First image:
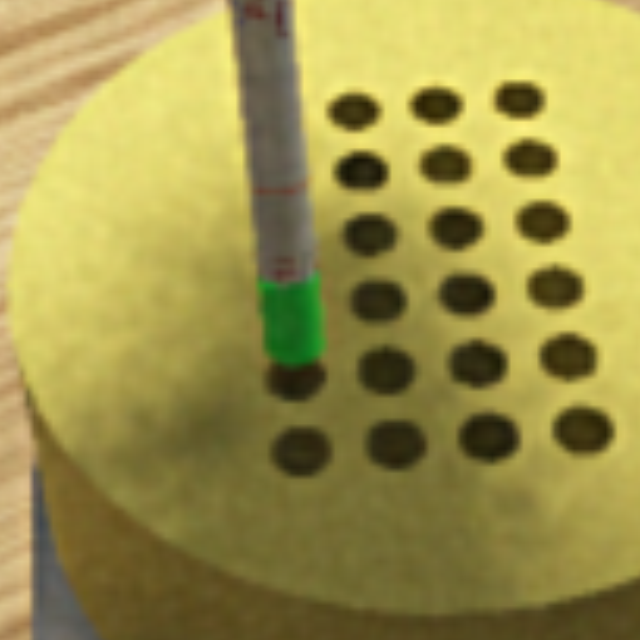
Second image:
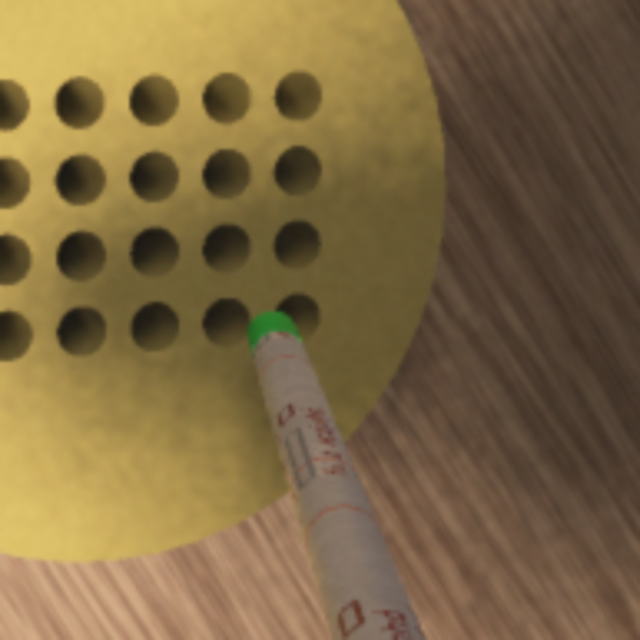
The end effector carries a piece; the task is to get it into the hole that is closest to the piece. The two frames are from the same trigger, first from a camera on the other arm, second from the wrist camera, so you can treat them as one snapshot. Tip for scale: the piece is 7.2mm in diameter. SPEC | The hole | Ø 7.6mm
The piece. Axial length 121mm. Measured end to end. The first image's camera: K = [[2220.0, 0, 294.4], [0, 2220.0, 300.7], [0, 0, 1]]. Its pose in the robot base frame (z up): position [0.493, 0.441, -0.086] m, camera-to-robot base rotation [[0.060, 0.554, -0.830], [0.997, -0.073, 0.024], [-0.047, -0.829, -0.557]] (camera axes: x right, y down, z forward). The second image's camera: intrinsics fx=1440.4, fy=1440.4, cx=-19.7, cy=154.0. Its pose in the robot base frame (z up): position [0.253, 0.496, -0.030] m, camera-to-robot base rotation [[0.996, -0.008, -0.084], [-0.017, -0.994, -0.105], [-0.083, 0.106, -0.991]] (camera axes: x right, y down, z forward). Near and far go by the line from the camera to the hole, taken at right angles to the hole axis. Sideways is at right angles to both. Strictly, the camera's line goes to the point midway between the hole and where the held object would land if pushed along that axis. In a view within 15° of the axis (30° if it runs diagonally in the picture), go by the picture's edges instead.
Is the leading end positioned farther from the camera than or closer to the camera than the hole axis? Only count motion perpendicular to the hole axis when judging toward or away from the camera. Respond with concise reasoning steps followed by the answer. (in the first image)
The first image: leading end at (295, 354), hole at (294, 377)
The second image: leading end at (271, 333), hole at (226, 322)
Let g be the gap along the axis, d the offset away from the first image's camera, and s the offset to the right in the first image
s ≈ 0.3 mm
In the first image it looks 2.8 mm out along the axis: 0.62 g + 0.79 d = 2.8
In the second image it looks 6.3 mm out along the axis: 0.41 g - 0.79 d - 0.46 s = 6.3
Solving: g = 9.0 mm, d = -3.5 mm
Answer: Closer

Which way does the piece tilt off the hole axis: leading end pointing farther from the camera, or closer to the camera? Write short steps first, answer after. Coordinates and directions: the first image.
If it were straight, the piece would be seen about 39° from end-on
It's seen about 56° from end-on
Its tail end leans 56 - 39 = 17° farther from the camera, so its leading end points closer to the camera
Answer: Closer

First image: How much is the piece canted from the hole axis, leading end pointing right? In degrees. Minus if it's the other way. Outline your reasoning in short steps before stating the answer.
Leading end at (295, 354)
30 mm back along its center line: (273, 131)
If it were straight, that would be at (287, 180)
The difference has a component of 12.3 px left
At about 9.1 px/mm, that's 12.3 / 9.1 = 1.4 mm
Its tail end leans asin(1.4 / 30) = 3° that way, so its leading end points right
Answer: 3
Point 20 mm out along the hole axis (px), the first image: (289, 270)
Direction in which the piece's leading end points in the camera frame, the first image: [0.08, 0.84, 0.54]
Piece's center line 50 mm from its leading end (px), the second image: (312, 451)
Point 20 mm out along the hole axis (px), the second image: (279, 353)
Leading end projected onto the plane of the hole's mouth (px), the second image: (248, 320)
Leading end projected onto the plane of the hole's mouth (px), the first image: (297, 399)

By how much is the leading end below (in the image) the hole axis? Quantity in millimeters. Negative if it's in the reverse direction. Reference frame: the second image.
-1.9

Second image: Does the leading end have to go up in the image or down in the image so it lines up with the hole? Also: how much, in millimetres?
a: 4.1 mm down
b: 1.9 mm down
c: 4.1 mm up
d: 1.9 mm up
b
